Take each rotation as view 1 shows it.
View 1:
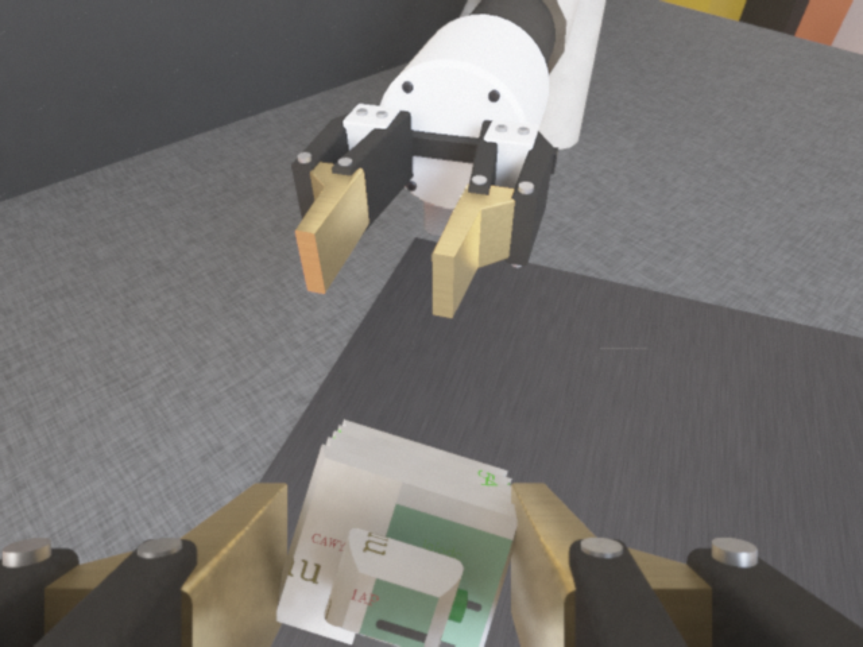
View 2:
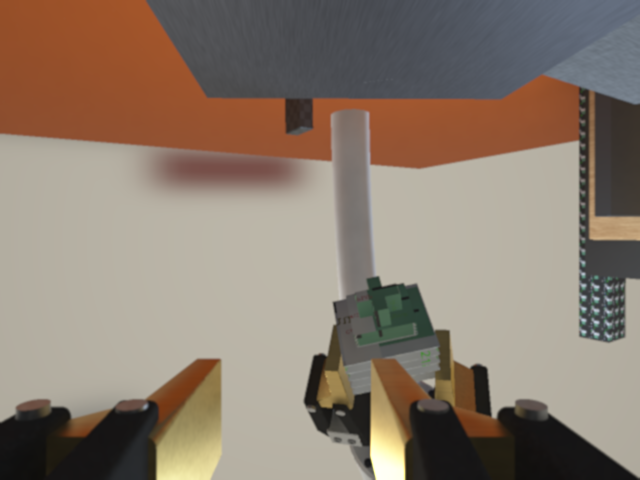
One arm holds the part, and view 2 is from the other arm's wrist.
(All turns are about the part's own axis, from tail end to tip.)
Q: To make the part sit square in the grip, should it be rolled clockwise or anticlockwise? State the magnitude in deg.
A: 17 degrees anticlockwise

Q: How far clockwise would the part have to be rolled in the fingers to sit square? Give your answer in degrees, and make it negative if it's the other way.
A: -17
